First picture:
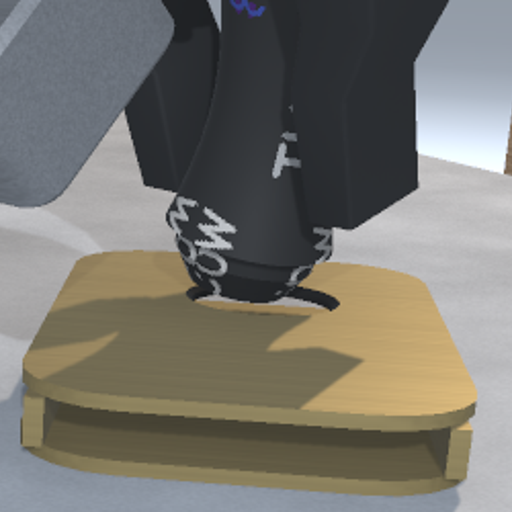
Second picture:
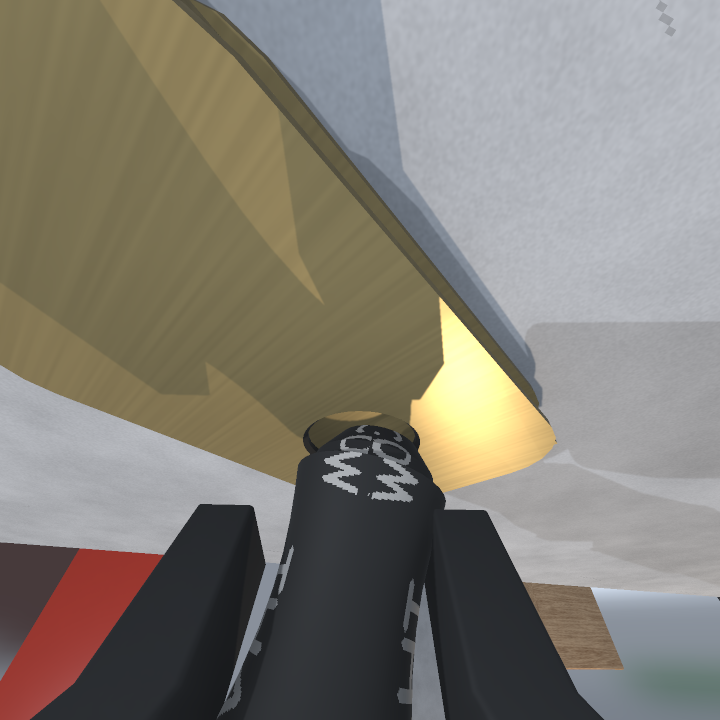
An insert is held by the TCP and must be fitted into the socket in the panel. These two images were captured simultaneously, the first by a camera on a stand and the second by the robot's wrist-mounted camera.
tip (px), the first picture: [236, 283]
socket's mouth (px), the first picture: [262, 297]
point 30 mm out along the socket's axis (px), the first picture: [276, 130]
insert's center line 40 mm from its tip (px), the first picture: [290, 66]
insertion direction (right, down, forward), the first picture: [-0.04, 0.94, 0.34]
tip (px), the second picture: [377, 447]
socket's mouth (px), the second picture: [361, 445]
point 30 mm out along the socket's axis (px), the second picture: [356, 604]
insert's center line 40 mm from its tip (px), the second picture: [320, 709]
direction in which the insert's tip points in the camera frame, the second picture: [0.22, -0.70, 0.68]
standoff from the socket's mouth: 2 mm
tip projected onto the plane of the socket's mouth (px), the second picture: [377, 438]
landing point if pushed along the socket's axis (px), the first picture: [235, 295]
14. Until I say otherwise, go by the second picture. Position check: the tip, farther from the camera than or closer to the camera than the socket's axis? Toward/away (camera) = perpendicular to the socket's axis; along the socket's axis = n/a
closer
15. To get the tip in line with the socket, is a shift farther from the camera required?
yes
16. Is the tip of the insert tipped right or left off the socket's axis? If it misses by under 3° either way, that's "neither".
right
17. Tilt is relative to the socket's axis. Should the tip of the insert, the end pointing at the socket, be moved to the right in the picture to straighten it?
No
